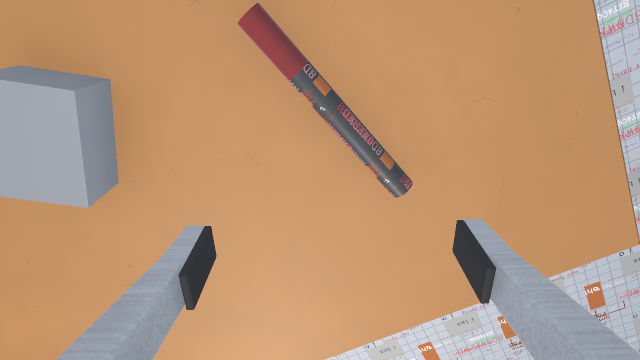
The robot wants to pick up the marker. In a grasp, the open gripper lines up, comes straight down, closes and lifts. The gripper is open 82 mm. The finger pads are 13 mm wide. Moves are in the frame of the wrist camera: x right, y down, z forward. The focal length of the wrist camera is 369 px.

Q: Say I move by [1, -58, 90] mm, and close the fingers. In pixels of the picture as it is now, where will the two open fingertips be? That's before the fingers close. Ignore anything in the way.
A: [260, 116] and [400, 112]

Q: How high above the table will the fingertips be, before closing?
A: 14 mm

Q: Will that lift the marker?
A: No
